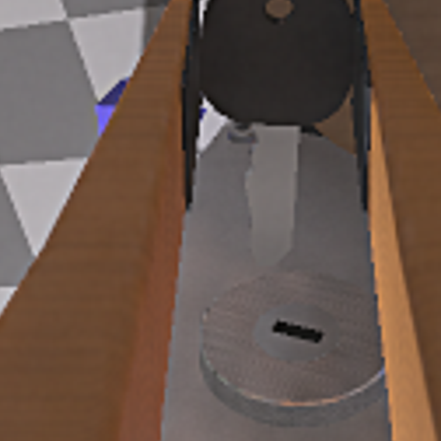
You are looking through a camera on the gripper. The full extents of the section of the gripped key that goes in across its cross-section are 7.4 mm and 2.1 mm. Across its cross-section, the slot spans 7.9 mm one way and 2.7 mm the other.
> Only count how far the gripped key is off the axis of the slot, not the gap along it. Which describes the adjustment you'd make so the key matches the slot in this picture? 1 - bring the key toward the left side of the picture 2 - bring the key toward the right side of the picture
2

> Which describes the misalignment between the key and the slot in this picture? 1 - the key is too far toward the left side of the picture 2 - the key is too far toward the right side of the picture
1

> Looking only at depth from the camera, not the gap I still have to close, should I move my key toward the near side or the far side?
Toward the far side.

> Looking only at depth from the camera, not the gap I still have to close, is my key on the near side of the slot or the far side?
It's on the near side.

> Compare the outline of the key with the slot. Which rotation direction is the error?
Counterclockwise

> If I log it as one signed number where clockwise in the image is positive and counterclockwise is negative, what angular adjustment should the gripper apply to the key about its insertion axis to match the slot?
21°

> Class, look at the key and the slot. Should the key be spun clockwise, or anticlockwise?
clockwise

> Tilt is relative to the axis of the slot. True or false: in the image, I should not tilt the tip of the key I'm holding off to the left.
True

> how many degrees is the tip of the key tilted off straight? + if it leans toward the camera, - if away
+8°

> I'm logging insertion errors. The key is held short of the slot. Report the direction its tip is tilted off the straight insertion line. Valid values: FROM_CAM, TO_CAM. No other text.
TO_CAM
